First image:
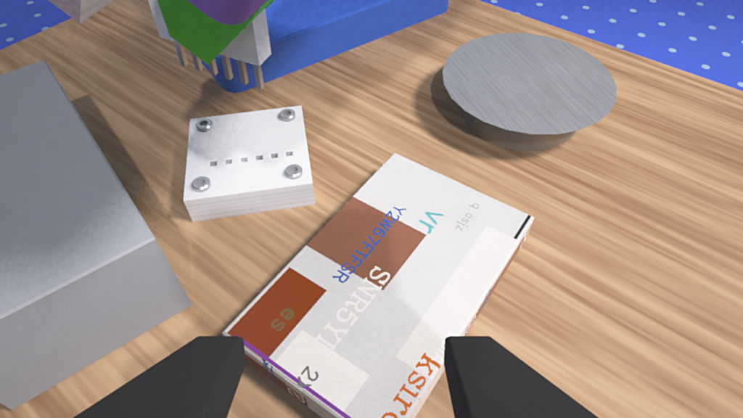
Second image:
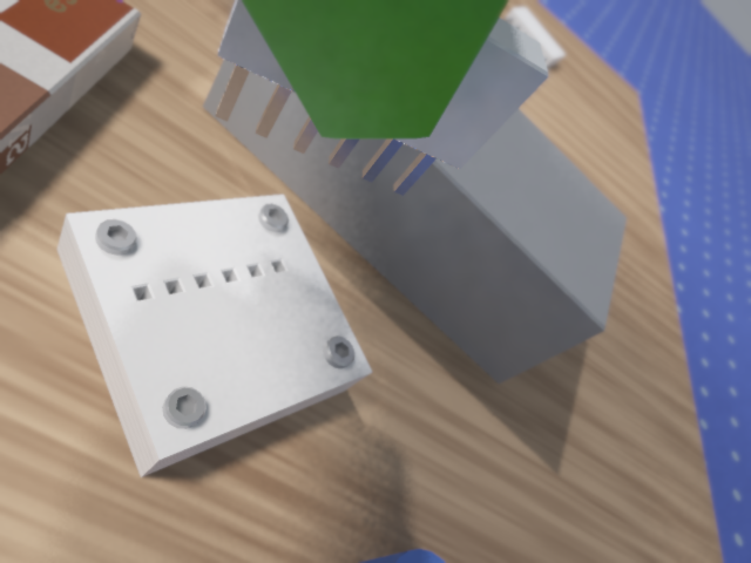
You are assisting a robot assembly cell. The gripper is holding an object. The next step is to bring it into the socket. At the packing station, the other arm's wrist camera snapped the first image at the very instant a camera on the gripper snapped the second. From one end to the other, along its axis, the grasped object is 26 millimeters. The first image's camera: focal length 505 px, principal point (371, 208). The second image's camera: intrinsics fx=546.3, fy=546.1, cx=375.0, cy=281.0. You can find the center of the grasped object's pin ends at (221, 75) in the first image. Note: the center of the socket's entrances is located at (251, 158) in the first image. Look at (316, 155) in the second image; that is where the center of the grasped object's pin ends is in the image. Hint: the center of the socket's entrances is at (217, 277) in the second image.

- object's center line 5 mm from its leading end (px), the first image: (218, 60)
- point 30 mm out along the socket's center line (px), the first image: (231, 83)
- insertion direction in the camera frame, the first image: [0.01, 0.65, 0.76]
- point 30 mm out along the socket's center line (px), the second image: (294, 169)
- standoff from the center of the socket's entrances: 33 mm
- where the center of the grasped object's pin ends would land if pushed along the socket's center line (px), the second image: (228, 276)
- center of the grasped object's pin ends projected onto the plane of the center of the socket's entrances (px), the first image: (245, 158)
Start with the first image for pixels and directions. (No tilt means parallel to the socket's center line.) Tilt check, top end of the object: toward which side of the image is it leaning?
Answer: Right
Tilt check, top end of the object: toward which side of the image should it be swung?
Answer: Left
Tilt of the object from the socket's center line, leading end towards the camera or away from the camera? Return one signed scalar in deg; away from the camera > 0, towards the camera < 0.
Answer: 1.5
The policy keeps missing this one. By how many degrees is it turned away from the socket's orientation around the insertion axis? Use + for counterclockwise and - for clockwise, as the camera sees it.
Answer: -32.9°
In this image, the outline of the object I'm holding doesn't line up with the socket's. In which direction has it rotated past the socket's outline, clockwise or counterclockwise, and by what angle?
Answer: Clockwise, 32.9°.
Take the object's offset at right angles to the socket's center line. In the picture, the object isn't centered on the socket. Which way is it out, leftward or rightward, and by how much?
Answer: Leftward, 2 mm
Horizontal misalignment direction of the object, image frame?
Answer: left
